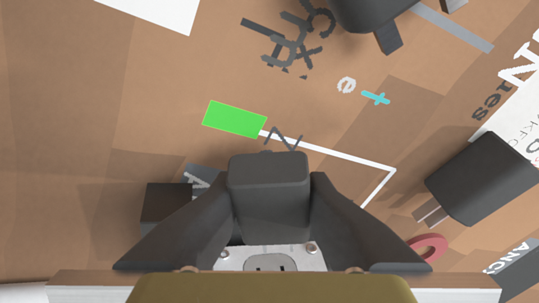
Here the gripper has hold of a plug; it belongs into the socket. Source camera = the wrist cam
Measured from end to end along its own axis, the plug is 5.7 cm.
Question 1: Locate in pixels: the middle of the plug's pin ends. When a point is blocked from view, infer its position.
[278, 246]
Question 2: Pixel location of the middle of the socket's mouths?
[271, 272]
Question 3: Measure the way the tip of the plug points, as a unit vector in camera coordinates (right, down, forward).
[0.09, 0.71, 0.70]
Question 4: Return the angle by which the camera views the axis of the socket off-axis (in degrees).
31.3°
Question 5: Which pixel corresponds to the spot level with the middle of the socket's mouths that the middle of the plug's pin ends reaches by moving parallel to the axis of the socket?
[272, 268]
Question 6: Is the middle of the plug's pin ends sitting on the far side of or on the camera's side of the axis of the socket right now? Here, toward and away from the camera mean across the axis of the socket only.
Far side
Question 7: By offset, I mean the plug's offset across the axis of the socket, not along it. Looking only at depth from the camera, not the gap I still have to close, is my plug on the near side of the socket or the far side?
It's on the far side.
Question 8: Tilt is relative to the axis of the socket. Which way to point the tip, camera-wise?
Toward the camera.
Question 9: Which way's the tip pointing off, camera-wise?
Away from the camera.
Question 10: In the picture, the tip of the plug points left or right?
right
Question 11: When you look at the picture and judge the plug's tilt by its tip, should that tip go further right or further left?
The tip should go further left.
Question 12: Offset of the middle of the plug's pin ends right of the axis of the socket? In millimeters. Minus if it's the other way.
0.5
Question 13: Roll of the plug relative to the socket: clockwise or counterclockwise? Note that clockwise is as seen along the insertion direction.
Clockwise
